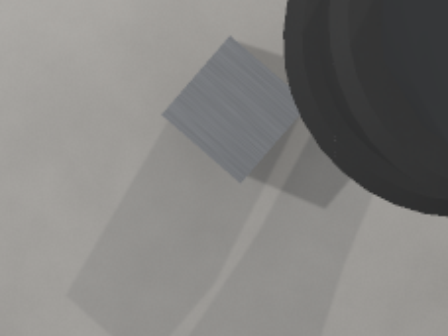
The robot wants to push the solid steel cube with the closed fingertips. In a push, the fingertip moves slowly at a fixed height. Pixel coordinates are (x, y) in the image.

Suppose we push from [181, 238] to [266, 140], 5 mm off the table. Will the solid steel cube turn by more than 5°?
Yes.
